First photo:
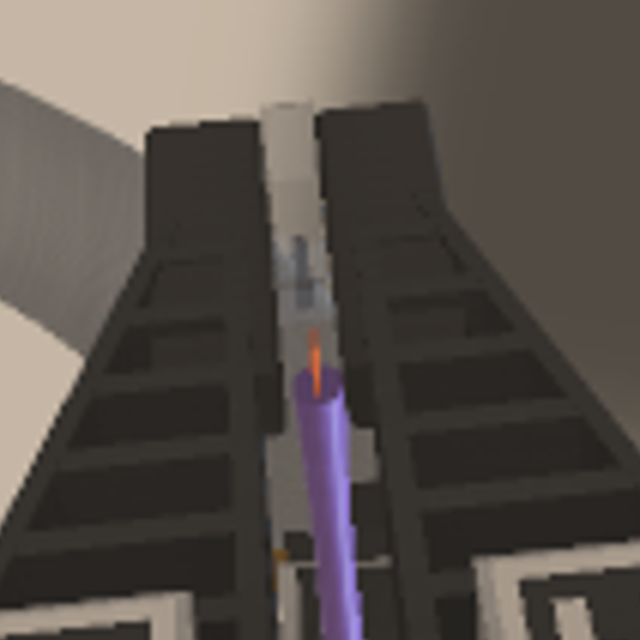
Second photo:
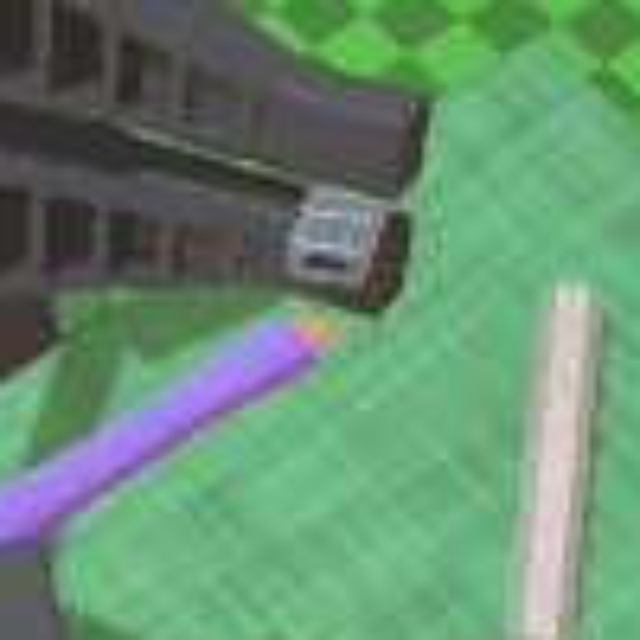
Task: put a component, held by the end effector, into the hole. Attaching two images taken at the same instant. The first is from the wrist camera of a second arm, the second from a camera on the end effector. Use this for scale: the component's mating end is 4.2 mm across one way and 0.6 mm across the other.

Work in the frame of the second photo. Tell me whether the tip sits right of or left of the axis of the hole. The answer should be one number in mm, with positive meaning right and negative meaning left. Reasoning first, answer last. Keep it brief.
Tip at [320, 324], hole at [325, 264]
Gap along the axis ≈ 12.1 mm
Pushed straight in, it lands at [341, 264]
Its miss has a component of 15.2 px right
Scale that way ≈ 9.53 px/mm
Offset = 15.2 / 9.53 = 1.6 mm
Answer: 1.6

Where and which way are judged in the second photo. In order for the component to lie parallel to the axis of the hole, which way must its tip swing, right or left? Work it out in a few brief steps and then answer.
Tip at [320, 324]
30 mm back along its center line: [122, 448]
If it were straight, that would be at [258, 495]
The difference has a component of 145.6 px left
At about 10.82 px/mm, that's 145.6 / 10.82 = 13.5 mm
Its tail end leans asin(13.5 / 30) = 27° that way, so its tip points right
Answer: Left

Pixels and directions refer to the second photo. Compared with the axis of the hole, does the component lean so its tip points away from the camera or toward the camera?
Toward

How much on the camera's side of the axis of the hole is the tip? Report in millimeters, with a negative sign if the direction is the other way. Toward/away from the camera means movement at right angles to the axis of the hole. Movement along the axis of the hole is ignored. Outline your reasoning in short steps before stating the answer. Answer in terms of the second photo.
The second photo: tip at [320, 324], hole at [325, 264]
The first photo: tip at [313, 339], hole at [304, 287]
Let g be the gap along the axis, d the offset away from the second photo's camera, and s the offset to the right in the second photo
s ≈ 1.6 mm
In the second photo it looks 5.8 mm out along the axis: 0.53 g + 0.85 d - 0.01 s = 5.8
In the first photo it looks 0.3 mm across the axis (right is positive): -0.98 d - 0.18 s = 0.3
Solving: g = 11.9 mm, d = -0.6 mm
Answer: 0.6

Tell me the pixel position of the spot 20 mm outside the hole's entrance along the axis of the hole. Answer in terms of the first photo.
[316, 395]

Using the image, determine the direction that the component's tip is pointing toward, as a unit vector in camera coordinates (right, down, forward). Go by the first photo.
[-0.07, -0.91, -0.40]

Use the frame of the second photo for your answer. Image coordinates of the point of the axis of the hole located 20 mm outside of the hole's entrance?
[288, 365]

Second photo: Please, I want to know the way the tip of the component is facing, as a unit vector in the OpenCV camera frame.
[0.72, -0.44, 0.54]

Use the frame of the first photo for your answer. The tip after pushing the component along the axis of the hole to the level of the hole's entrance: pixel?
[306, 272]
